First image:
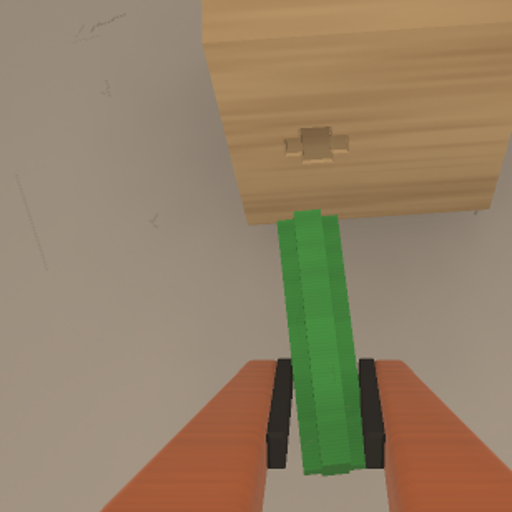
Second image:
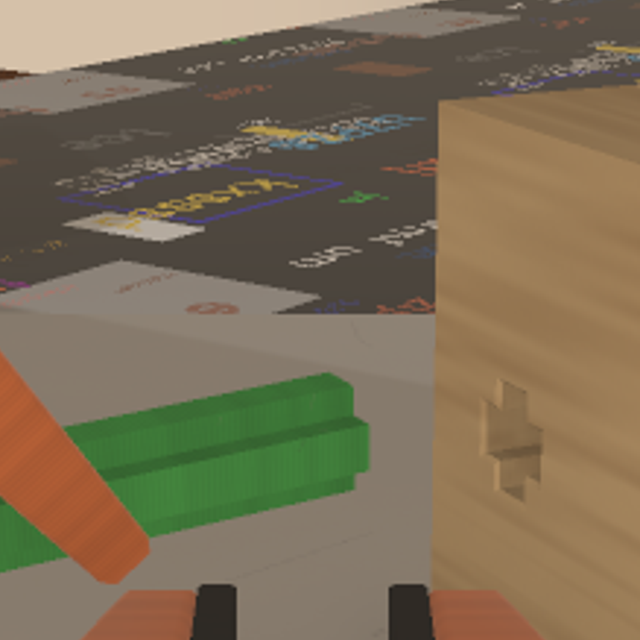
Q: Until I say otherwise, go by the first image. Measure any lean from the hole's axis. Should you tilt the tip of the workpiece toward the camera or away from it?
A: away
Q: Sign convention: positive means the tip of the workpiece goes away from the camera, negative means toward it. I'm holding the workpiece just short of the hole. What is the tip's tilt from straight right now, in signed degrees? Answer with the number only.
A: -3
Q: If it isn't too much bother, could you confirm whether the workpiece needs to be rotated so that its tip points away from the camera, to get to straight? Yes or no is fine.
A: Yes
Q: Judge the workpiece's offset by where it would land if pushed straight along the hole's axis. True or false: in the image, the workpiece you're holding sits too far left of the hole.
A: True
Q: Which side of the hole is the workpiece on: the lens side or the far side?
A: the lens side
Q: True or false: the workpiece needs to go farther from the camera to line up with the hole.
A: True
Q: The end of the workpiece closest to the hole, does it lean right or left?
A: It leans left.
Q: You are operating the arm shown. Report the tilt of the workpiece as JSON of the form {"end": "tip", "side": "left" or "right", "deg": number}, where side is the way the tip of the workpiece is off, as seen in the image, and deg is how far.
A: {"end": "tip", "side": "left", "deg": 3}
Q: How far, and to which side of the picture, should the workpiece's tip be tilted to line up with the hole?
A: 3° to the right
